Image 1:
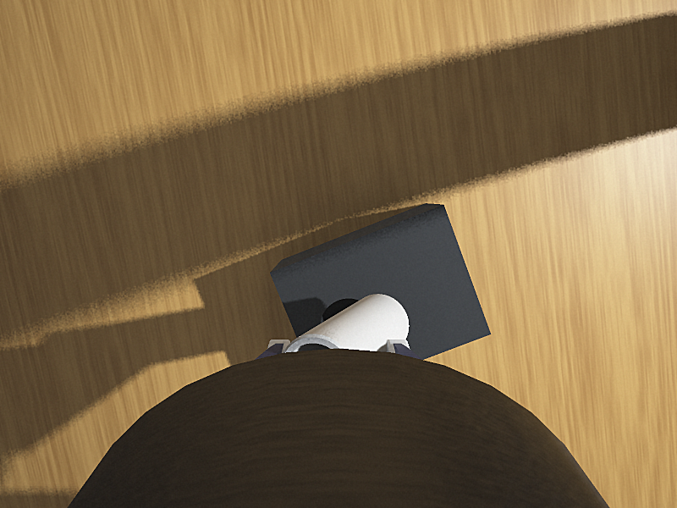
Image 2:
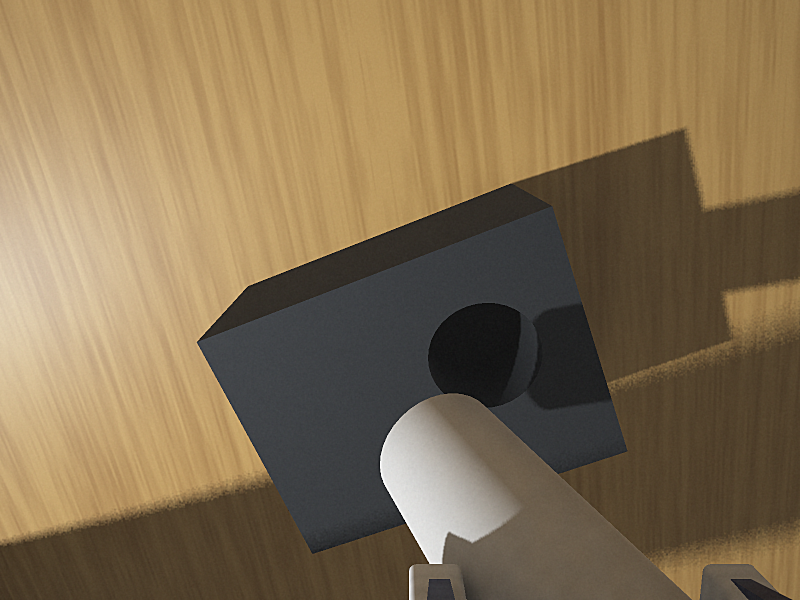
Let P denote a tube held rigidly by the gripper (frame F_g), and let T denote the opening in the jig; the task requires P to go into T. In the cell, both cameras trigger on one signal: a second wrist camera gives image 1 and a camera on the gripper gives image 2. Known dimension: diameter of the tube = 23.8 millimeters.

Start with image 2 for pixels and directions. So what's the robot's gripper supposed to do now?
Tilt the tube's rear end 20° to the left and 6° nearer to the camera, pivoting on its tip. Shift the tube 13.3 mm to the right and 5.1 mm nearer to the camera. Then slide it straight in.
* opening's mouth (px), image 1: (348, 326)
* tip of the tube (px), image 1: (379, 323)
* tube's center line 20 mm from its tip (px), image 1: (363, 336)
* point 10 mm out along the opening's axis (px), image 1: (349, 332)
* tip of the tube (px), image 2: (440, 451)
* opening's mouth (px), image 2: (485, 357)
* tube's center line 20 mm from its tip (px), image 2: (495, 521)
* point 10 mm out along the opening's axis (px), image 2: (492, 376)
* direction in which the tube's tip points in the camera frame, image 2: [-0.36, -0.30, 0.88]
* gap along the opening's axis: 24.8 mm
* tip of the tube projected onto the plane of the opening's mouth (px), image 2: (432, 389)
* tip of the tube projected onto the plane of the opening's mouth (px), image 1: (374, 308)
